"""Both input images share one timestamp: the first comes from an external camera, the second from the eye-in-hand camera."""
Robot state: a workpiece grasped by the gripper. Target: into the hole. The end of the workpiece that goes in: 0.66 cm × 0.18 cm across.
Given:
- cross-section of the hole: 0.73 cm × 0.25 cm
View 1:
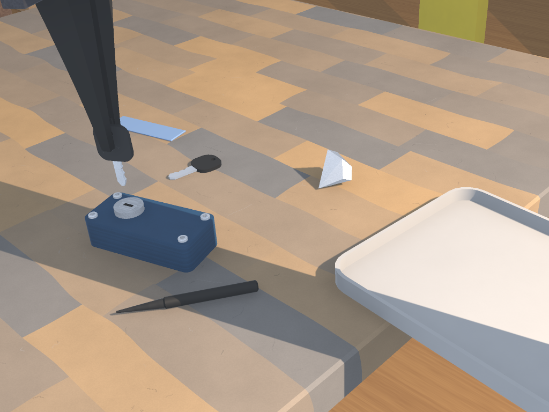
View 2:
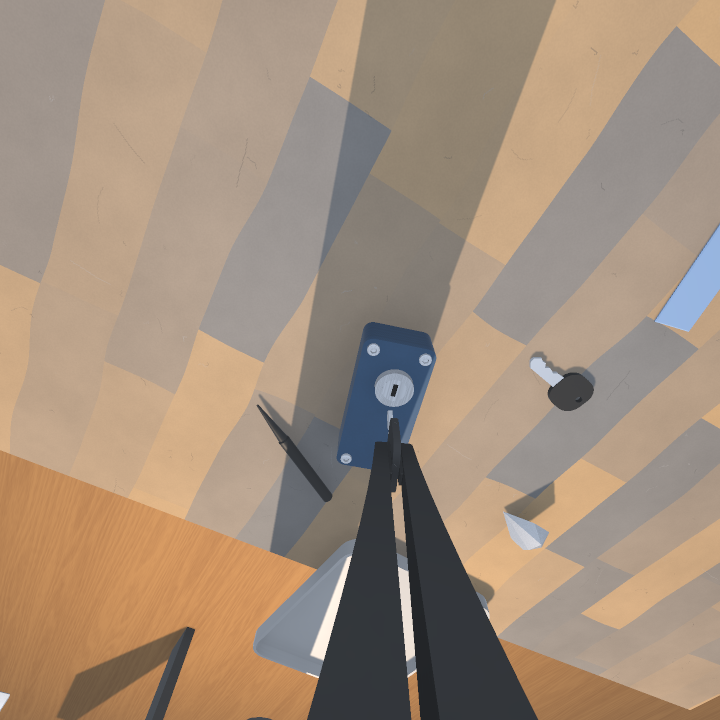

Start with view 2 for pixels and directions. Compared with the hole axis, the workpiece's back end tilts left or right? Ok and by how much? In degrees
0°

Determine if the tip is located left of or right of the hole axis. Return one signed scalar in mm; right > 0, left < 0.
-3.4

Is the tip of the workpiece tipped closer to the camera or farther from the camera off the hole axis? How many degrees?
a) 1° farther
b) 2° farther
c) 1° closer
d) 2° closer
b

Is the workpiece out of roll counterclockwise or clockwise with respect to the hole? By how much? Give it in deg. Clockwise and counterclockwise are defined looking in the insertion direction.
counterclockwise, 8°
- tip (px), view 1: (123, 185)
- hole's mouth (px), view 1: (128, 205)
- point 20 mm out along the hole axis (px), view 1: (123, 179)
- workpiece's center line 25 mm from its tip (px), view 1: (115, 150)
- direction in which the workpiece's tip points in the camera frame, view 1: [0.10, 0.84, 0.53]
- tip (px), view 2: (389, 412)
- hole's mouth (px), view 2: (394, 390)
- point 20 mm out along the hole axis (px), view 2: (396, 413)
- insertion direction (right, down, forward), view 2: [0.02, -0.47, 0.88]
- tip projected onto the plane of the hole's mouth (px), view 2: (387, 392)
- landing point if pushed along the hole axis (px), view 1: (128, 207)

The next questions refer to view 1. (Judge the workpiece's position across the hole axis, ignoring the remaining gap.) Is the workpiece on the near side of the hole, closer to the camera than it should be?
Yes
